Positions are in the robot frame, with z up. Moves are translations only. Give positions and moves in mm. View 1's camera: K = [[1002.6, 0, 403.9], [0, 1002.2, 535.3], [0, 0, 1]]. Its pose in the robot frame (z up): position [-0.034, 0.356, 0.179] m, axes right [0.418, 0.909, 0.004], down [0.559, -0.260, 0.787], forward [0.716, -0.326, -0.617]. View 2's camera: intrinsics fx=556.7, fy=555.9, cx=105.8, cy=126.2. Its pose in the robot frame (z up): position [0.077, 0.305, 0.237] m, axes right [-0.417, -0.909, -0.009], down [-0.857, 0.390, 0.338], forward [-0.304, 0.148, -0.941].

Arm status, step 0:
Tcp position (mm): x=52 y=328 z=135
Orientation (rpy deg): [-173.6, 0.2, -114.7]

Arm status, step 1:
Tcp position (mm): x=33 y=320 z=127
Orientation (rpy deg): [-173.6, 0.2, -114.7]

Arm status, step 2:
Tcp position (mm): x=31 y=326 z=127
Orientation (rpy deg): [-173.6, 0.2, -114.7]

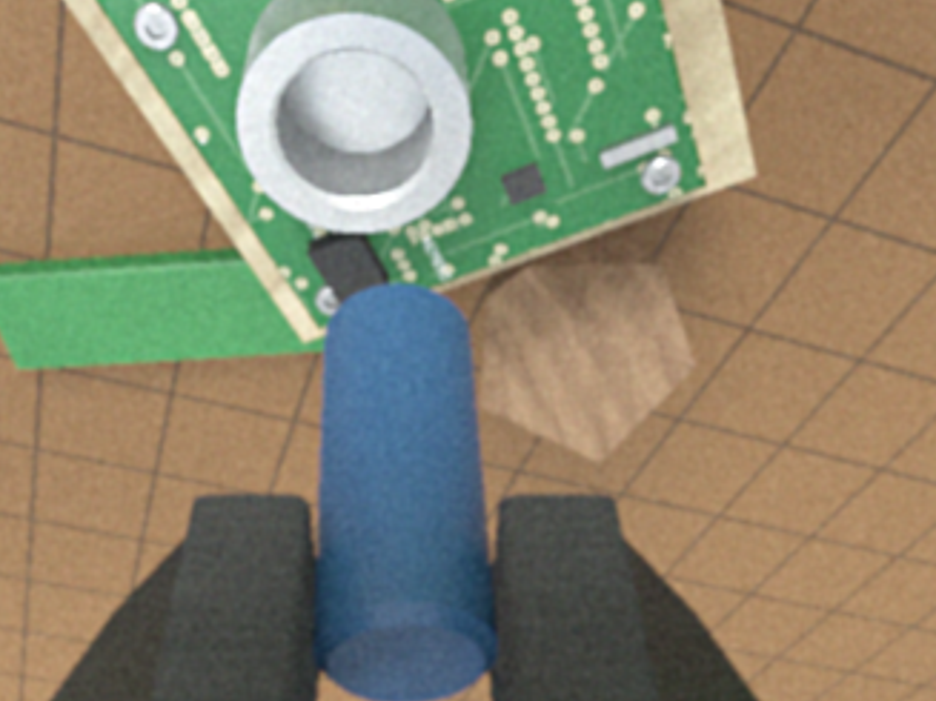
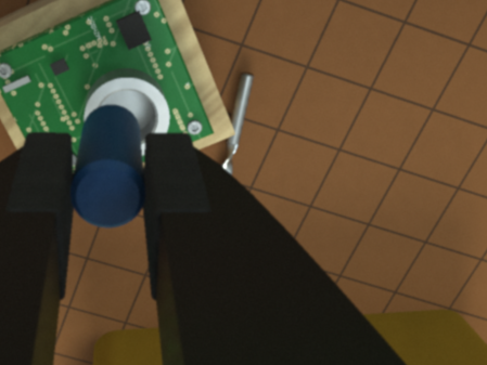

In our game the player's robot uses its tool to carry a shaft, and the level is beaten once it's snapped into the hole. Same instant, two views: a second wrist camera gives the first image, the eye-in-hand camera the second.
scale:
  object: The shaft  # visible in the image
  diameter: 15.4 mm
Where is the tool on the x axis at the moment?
31 mm
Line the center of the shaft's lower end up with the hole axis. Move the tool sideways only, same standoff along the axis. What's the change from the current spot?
x=-8 y=-2 z=0
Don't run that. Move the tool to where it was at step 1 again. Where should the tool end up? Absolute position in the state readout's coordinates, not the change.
x=33 y=320 z=127
